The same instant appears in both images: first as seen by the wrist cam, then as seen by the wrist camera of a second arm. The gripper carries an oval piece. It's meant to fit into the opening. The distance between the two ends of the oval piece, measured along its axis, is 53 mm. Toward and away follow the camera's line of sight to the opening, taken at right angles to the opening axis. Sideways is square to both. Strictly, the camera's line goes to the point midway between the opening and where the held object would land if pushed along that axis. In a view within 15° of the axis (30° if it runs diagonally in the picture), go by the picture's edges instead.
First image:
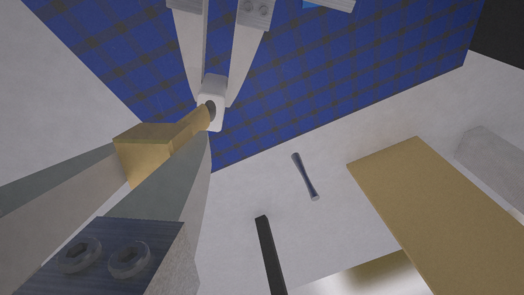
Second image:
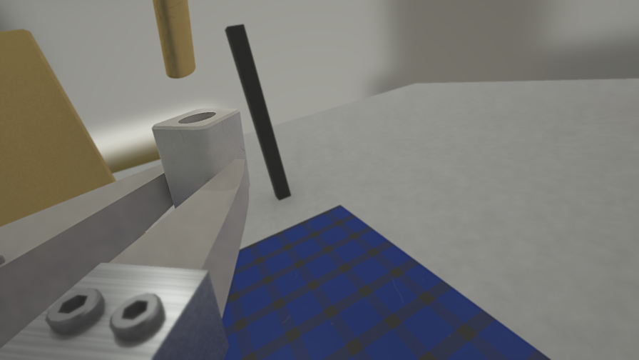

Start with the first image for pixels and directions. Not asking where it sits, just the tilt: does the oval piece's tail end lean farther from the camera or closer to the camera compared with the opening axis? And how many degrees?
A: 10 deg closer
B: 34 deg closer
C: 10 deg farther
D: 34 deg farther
A
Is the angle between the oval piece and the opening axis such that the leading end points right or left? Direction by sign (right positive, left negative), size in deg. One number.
13
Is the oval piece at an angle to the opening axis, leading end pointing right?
yes
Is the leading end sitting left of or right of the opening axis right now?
left
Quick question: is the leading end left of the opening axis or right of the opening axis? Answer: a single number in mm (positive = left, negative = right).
2.0
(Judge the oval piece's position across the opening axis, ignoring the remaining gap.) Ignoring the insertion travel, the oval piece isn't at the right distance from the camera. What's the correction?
Move it farther from the camera.
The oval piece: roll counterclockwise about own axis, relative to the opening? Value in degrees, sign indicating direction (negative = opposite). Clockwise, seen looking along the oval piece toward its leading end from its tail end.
15
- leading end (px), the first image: (204, 116)
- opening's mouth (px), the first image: (209, 111)
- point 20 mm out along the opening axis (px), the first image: (204, 131)
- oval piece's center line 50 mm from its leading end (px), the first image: (153, 163)
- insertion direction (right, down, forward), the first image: [-0.04, -0.65, 0.76]
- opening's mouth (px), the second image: (198, 117)
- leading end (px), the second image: (181, 69)
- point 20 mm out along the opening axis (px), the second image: (182, 41)
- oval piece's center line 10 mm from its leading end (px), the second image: (175, 25)
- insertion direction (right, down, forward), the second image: [0.01, 0.90, 0.43]
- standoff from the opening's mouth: 13.5 mm
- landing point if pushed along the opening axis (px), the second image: (193, 121)
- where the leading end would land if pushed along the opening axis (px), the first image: (208, 103)
